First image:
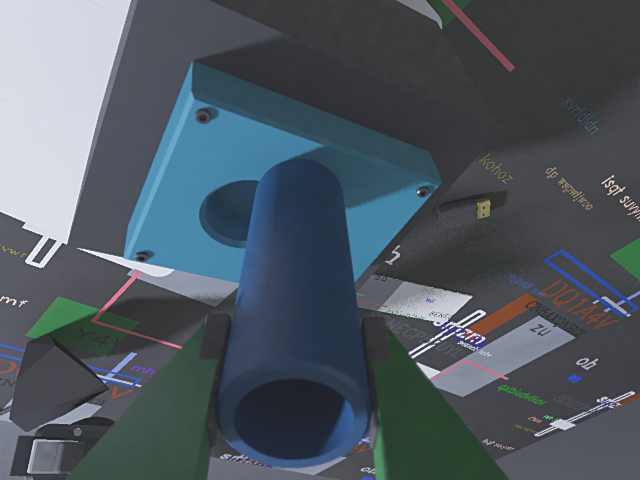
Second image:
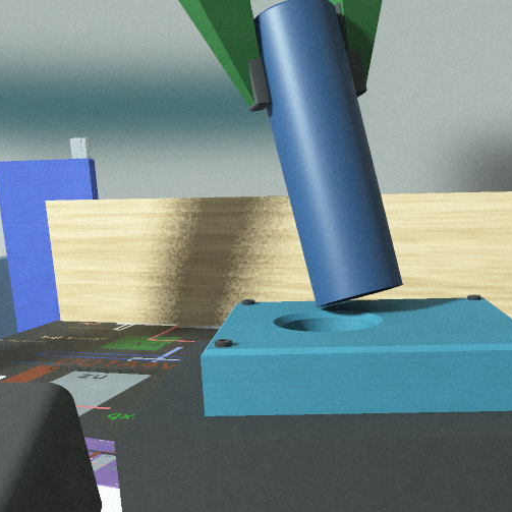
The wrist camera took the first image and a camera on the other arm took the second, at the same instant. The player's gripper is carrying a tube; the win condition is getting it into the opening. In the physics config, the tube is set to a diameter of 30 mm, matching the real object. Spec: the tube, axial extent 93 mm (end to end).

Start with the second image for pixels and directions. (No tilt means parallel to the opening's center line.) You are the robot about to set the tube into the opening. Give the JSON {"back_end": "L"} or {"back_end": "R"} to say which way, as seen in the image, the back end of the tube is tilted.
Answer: {"back_end": "L"}
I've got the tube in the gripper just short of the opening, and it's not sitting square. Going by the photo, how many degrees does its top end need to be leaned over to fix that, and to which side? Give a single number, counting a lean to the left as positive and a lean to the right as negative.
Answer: -14°
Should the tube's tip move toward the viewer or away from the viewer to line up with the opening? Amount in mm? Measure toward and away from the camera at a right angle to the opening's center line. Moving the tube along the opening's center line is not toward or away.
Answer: 17.8 mm toward
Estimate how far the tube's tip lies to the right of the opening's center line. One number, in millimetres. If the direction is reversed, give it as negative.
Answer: 10.5
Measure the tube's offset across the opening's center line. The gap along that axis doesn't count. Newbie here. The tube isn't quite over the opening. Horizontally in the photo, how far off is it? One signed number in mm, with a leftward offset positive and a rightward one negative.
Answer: -10.5 mm
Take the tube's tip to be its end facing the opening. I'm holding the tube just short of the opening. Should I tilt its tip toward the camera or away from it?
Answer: Away from the camera.
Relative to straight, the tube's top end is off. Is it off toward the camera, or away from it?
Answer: away
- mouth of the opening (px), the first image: (248, 216)
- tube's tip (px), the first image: (299, 200)
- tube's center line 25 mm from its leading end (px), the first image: (298, 238)
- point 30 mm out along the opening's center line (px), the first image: (253, 282)
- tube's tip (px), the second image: (359, 296)
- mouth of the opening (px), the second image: (328, 320)
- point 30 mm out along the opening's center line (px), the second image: (326, 223)
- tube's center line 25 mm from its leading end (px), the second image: (341, 223)
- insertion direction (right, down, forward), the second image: [0.02, 0.96, 0.29]
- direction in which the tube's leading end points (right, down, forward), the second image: [0.25, 0.97, 0.08]
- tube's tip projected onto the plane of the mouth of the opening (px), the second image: (359, 309)
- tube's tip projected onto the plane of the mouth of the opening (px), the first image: (298, 190)
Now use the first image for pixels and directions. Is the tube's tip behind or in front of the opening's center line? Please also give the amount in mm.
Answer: 9.9 mm in front
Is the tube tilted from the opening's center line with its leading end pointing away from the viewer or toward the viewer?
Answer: away
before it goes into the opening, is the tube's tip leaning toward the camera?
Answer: no
